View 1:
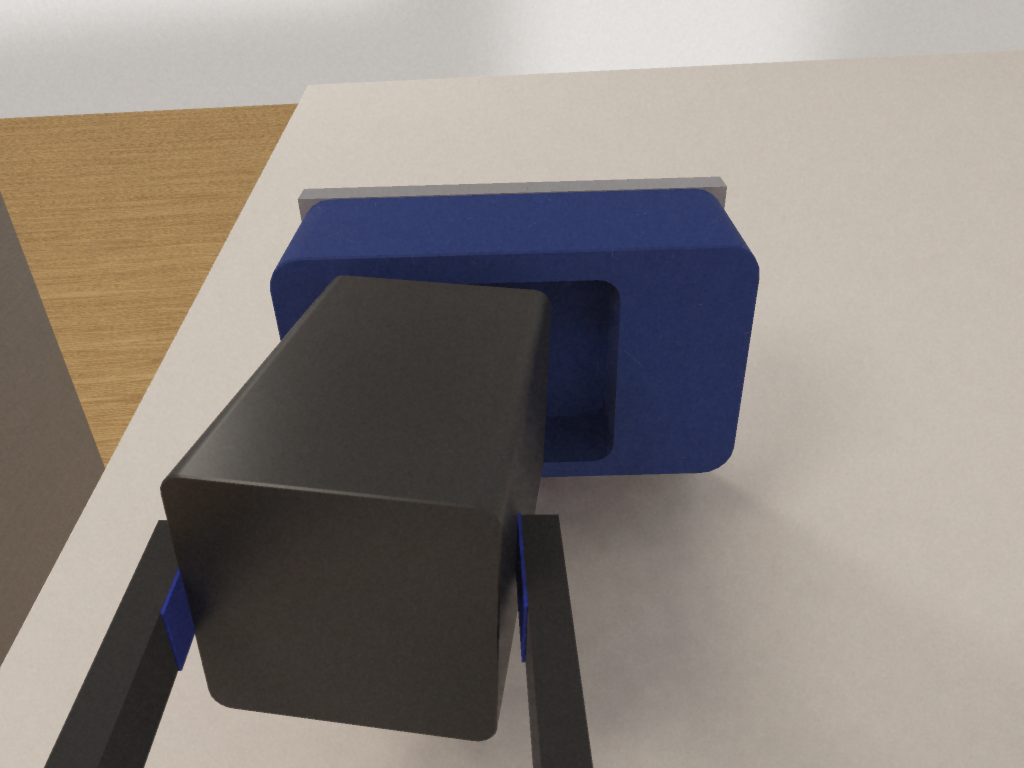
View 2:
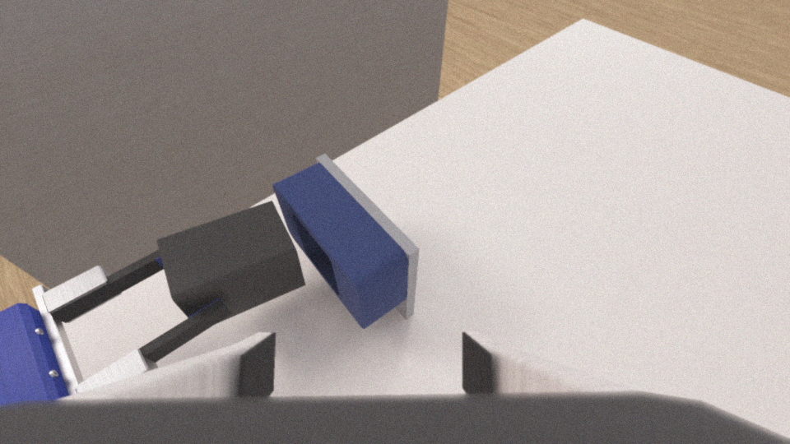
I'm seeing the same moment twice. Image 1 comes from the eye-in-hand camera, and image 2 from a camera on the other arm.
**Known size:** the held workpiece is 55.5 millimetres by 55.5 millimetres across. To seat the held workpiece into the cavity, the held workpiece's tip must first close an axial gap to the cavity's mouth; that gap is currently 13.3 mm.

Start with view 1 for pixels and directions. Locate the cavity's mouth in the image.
(510, 379)
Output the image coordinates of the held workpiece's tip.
(440, 381)
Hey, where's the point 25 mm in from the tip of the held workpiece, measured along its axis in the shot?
(418, 433)
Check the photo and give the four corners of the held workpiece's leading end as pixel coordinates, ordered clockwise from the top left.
(327, 273), (552, 290), (542, 478), (345, 458)
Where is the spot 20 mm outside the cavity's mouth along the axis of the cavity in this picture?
(511, 420)
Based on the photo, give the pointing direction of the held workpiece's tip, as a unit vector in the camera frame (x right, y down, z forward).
[0.13, -0.50, 0.86]
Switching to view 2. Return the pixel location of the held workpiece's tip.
(289, 243)
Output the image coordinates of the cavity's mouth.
(316, 255)
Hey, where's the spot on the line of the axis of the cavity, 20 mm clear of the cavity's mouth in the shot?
(294, 268)
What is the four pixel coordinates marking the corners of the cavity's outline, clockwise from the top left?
(291, 210), (330, 260), (340, 298), (305, 252)
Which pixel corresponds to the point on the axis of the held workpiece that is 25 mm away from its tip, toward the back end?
(258, 255)
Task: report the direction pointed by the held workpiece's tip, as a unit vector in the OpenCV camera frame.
[0.86, -0.36, 0.36]
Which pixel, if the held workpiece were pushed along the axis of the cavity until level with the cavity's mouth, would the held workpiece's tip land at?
(303, 235)
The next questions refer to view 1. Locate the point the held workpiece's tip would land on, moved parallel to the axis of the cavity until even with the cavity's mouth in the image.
(443, 355)
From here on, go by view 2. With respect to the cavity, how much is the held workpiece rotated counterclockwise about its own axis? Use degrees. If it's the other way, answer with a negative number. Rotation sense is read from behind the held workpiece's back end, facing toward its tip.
-3
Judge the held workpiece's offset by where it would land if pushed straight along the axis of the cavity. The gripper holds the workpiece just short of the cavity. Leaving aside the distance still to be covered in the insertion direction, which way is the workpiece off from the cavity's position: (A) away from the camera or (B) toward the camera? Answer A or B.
A
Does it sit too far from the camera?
Yes.
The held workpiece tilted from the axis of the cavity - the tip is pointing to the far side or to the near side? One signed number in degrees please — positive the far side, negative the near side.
-3
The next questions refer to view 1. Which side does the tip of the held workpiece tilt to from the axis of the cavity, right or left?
right
